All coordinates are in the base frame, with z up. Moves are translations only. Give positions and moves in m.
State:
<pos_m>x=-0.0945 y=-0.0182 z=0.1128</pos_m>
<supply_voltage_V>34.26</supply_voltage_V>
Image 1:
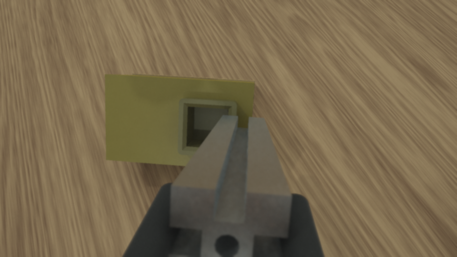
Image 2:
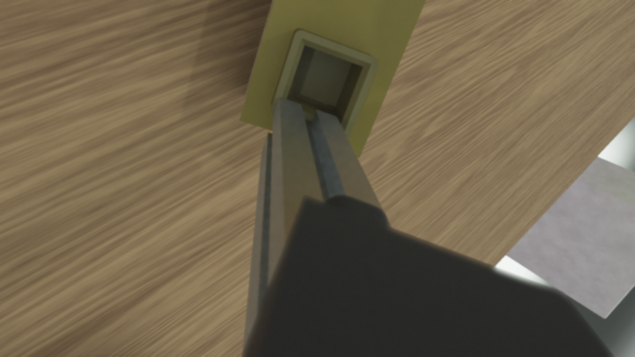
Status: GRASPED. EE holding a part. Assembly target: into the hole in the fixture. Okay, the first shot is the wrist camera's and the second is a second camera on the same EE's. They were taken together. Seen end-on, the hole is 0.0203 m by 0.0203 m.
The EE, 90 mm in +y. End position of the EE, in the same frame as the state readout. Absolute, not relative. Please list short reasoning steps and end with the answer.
Now at x=-0.0945 y=-0.0182 z=0.1128
Move by x=0.0000 y=0.0900 z=0.0000
x: -0.0945 + 0.0000 = -0.0945
y: -0.0182 + 0.0900 = 0.0718
z: 0.1128 + 0.0000 = 0.1128
=> x=-0.0945 y=0.0718 z=0.1128
